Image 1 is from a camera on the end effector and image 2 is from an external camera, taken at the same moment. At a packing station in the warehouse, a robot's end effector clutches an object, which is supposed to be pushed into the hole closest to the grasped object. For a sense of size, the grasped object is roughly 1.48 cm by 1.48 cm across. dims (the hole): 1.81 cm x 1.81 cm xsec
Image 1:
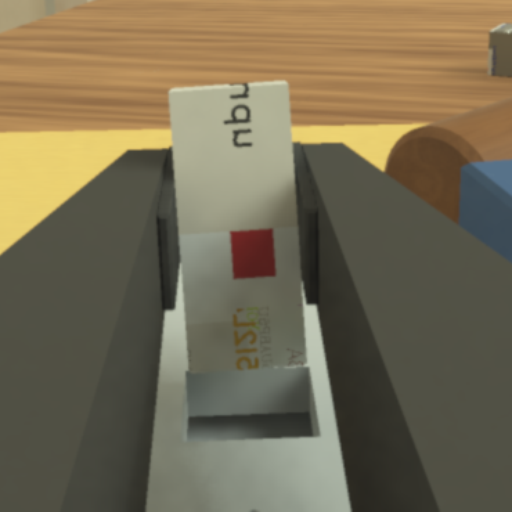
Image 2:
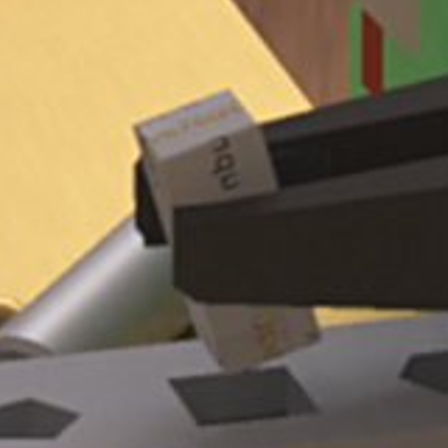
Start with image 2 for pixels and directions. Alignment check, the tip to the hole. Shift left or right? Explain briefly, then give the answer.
Tip at (260,339), hole at (242,395)
Gap along the axis ≈ 8.3 mm
Pushed straight in, it lands at (260,393)
Its miss has a component of 17.5 px right
Scale that way ≈ 6.99 px/mm
Offset = 17.5 / 6.99 = 2.5 mm
Final answer: left
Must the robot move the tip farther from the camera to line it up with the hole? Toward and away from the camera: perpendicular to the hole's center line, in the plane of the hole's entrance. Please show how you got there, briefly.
Image 2: tip at (260,339), hole at (242,395)
Image 1: tip at (247,357), hole at (248,401)
Let g be the gap along the axis, d the offset away from image 2's camera, and s the offset to the right in image 2
s ≈ 2.5 mm
In image 2 it looks 8.0 mm out along the axis: 0.92 g + 0.4 d = 8.0
In image 1 it looks 0.0 mm across the axis (right is positive): 0.96 d - 0.27 s = 0.0
Solving: g = 8.4 mm, d = 0.7 mm
Final answer: no
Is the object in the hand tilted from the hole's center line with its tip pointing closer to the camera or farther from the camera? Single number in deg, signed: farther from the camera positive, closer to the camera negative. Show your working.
If it were straight, the object would be seen about 68° from end-on
It's seen about 62° from end-on
Its back end leans 68 - 62 = 6° closer to the camera, so its tip points farther from the camera
Final answer: +6
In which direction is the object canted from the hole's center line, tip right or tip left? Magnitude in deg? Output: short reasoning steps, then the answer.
Tip at (260,339)
30 mm back along its center line: (204,158)
If it were straight, that would be at (260,141)
The difference has a component of 55.3 px left
At about 7.19 px/mm, that's 55.3 / 7.19 = 7.7 mm
Its back end leans asin(7.7 / 30) = 15° that way, so its tip points right
Final answer: right, 15°
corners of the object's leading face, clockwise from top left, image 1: (197,349), (297,342), (303,365), (192,373)
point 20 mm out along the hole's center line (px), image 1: (244,267)
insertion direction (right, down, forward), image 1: [0.03, 0.95, 0.32]
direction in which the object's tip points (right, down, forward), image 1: [0.07, 1.00, 0.04]
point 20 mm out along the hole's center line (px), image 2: (242,265)
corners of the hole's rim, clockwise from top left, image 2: (165,378), (285,365), (322,412), (198,426)
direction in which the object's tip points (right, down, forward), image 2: [0.31, 0.83, 0.46]
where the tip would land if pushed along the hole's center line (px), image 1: (249,412)
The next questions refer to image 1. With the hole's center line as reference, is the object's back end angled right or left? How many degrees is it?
left, 2°
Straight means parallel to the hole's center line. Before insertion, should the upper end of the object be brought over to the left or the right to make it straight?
right
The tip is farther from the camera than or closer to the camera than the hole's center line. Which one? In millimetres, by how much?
closer, 2.6 mm
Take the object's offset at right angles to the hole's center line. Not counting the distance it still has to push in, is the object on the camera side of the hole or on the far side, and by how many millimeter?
On the camera side, 2.6 mm.
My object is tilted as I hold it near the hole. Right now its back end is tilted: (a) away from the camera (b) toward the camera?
a
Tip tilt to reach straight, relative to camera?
16° away from the camera.
